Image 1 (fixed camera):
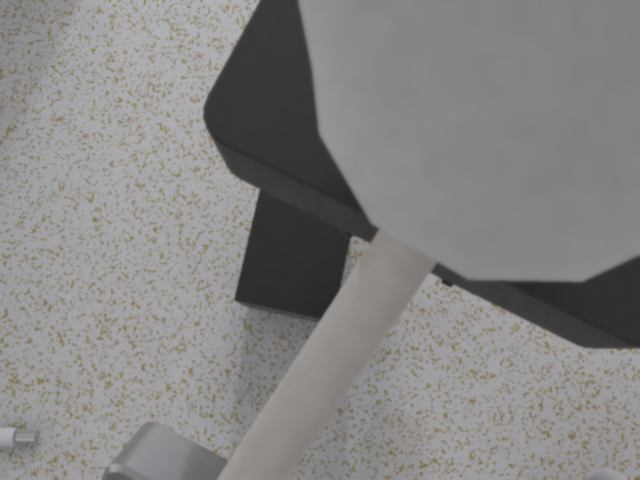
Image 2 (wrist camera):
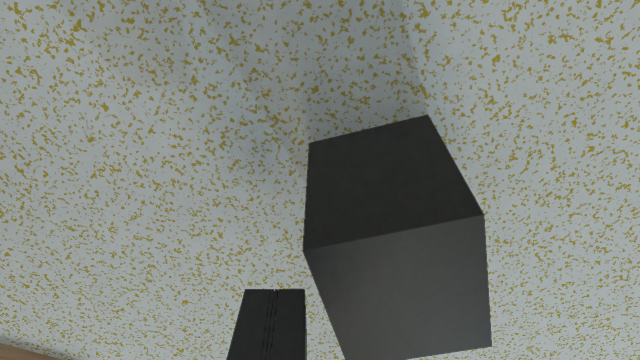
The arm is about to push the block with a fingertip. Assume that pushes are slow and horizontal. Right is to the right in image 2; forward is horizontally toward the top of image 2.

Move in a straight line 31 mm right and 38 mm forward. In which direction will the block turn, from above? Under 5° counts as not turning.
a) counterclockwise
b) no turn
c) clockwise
c

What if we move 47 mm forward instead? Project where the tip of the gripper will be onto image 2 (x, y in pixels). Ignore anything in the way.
(267, 199)
